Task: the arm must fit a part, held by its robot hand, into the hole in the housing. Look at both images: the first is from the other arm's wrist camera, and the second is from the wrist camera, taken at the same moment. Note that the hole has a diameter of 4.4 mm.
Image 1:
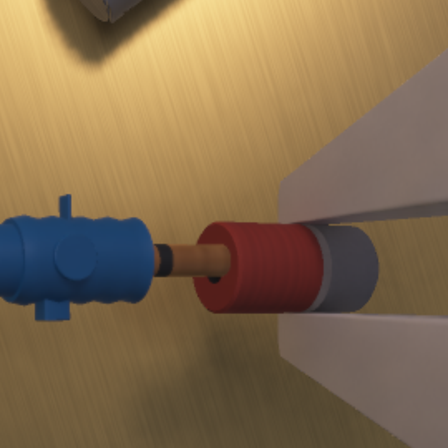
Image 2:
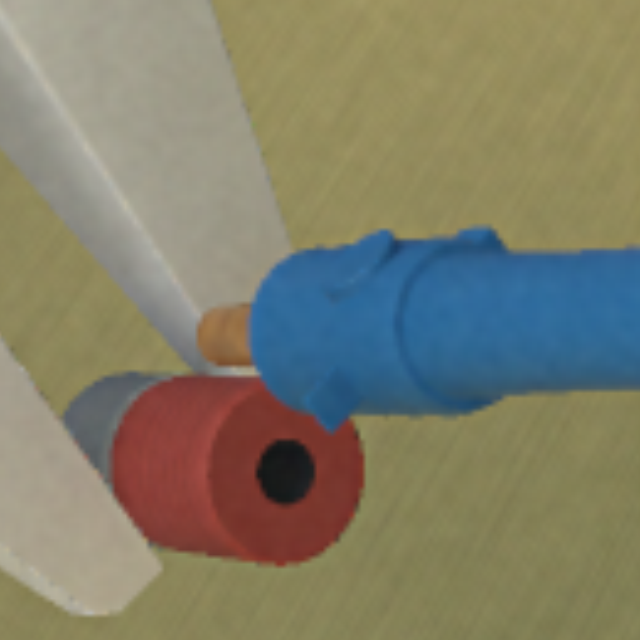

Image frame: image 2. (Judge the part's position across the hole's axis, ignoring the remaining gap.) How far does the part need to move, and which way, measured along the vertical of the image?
8.5 mm toward the bottom
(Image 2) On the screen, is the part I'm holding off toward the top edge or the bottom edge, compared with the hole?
top
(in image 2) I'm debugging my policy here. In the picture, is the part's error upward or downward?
Upward
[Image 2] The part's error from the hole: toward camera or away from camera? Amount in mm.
Toward camera, 8.8 mm.
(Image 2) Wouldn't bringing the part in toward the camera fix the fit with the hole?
No
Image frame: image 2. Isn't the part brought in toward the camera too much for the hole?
Yes
